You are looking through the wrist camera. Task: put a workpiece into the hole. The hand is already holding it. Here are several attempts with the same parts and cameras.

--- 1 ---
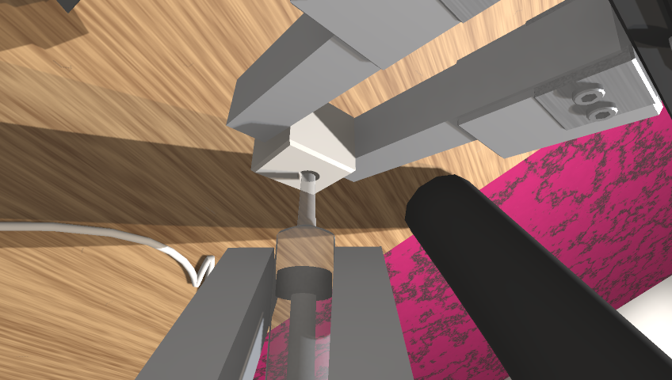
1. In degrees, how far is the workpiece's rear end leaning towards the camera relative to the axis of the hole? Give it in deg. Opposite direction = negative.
0
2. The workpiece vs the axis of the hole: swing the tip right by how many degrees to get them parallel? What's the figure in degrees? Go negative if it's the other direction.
0
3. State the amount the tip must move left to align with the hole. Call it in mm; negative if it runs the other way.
0.0
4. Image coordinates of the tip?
(308, 176)
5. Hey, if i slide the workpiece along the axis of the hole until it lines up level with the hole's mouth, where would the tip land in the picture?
(308, 176)
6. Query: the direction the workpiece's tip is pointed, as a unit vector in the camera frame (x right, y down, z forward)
[0.00, -0.88, 0.47]
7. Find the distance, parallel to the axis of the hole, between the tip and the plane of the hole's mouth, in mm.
0.1 mm

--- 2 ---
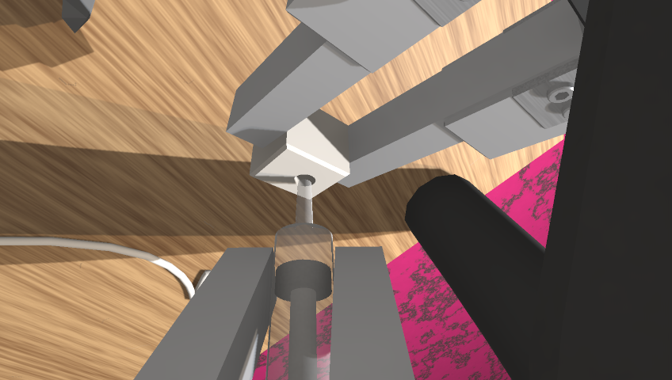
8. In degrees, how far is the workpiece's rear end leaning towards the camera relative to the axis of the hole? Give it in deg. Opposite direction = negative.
6
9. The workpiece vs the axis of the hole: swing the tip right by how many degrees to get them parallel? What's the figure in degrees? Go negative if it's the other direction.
1
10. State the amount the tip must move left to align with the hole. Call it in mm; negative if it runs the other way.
0.0
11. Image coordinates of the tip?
(304, 183)
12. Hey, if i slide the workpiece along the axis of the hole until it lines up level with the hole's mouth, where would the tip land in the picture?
(304, 180)
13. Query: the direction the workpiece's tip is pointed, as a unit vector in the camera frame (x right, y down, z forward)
[-0.04, -0.80, 0.60]
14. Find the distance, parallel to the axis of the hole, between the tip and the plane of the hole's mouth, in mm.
1.3 mm

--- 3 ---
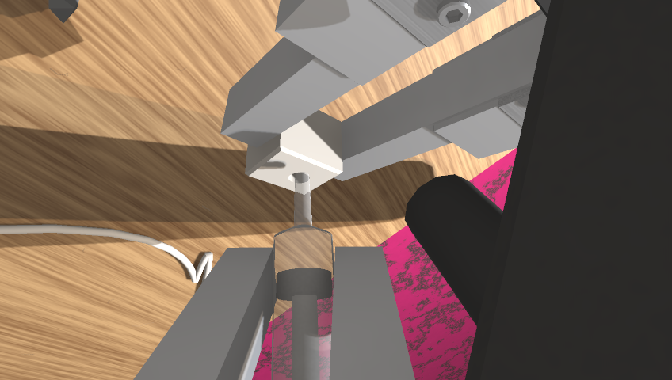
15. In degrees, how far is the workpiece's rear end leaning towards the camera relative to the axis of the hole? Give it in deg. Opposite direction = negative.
-1
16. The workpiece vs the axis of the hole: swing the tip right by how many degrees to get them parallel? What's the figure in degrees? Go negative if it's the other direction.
2
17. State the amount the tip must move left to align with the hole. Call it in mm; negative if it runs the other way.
1.0
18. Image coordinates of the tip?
(302, 175)
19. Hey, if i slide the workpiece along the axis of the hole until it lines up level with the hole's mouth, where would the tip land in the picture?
(302, 164)
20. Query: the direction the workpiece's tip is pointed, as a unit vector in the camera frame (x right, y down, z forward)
[-0.05, -0.90, 0.42]
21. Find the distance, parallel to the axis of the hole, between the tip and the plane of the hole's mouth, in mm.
3.7 mm

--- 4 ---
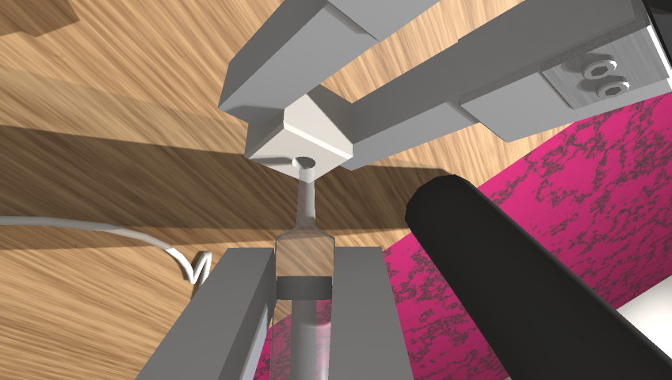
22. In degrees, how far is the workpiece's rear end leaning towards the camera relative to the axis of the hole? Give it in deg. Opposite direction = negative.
-13
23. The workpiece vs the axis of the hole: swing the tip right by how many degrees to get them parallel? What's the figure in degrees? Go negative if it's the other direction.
1
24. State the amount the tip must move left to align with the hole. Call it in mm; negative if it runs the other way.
1.0
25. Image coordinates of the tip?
(306, 169)
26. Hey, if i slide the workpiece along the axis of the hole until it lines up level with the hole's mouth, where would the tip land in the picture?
(307, 160)
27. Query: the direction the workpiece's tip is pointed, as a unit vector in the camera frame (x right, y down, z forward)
[0.00, -0.97, 0.25]
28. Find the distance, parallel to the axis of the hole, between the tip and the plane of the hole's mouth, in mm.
3.1 mm

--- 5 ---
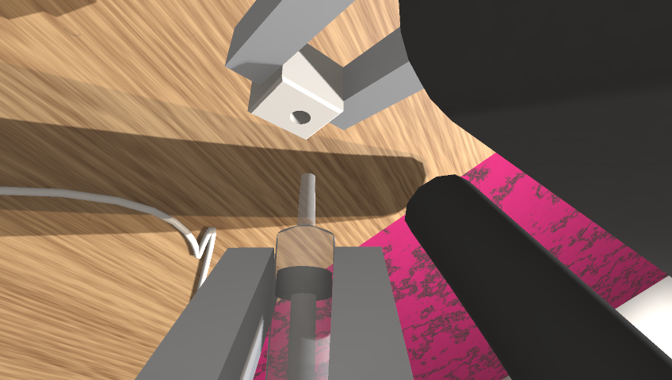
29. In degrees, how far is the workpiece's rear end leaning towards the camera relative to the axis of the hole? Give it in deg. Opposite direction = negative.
0
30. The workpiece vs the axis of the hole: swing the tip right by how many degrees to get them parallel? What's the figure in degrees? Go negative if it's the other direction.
0
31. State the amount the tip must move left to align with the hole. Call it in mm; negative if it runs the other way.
3.5
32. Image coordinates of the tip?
(308, 176)
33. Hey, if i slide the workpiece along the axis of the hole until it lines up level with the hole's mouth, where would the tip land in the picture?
(310, 118)
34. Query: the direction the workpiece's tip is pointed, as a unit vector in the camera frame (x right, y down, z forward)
[0.00, -0.88, 0.47]
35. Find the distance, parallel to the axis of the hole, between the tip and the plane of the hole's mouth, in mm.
23.5 mm

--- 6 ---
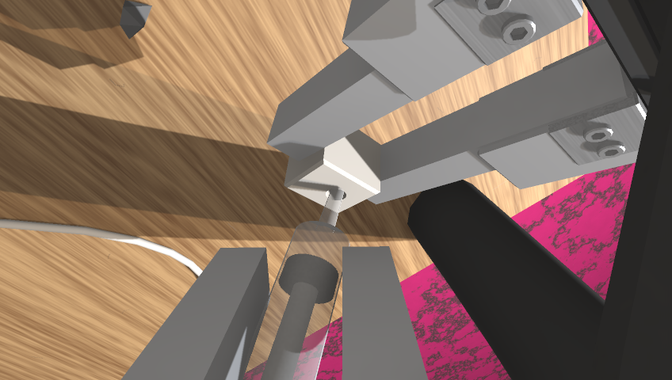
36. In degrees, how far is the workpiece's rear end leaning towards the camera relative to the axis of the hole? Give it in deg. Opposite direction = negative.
10
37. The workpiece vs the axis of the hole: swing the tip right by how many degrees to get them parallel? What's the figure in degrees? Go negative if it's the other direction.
-10
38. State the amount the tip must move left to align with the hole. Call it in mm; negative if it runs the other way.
0.4
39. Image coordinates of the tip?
(337, 191)
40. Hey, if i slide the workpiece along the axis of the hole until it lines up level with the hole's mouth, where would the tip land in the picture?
(337, 189)
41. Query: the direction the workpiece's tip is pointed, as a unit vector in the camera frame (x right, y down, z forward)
[0.24, -0.71, 0.67]
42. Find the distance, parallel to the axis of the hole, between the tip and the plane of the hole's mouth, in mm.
0.7 mm

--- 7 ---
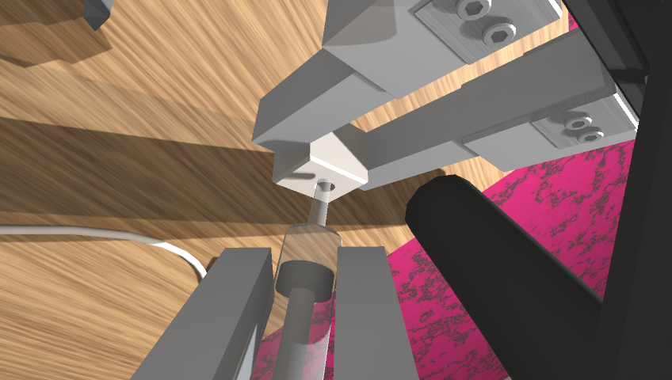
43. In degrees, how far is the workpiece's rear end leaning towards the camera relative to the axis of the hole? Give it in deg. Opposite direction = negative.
7
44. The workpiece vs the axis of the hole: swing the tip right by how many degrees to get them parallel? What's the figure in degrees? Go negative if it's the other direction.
-8
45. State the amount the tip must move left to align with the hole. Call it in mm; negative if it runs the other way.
-0.2
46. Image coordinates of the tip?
(324, 182)
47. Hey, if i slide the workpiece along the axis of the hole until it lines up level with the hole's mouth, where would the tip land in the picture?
(324, 176)
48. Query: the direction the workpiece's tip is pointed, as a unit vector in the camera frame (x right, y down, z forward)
[0.14, -0.81, 0.57]
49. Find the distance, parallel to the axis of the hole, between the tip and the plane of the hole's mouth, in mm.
2.2 mm

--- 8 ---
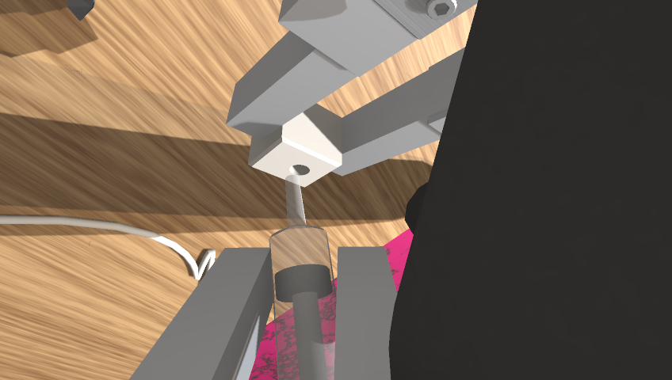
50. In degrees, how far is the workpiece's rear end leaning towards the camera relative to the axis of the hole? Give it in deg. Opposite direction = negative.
2
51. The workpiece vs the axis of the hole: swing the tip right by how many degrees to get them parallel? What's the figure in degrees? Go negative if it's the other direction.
8
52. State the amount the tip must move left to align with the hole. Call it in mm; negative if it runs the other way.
-2.4
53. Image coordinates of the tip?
(291, 178)
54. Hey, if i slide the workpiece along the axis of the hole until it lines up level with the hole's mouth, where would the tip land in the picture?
(293, 155)
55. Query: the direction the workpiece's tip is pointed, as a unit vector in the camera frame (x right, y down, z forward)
[-0.14, -0.86, 0.48]
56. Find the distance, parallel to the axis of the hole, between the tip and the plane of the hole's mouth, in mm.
9.0 mm
